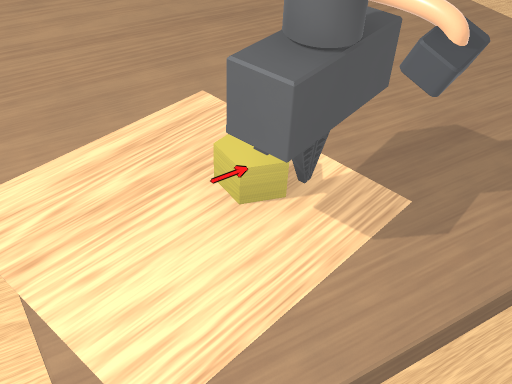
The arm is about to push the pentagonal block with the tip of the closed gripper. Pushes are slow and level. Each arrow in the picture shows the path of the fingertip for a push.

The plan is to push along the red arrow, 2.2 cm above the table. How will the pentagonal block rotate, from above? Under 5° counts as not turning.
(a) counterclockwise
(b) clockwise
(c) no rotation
a

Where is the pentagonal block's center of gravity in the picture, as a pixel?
[254, 163]
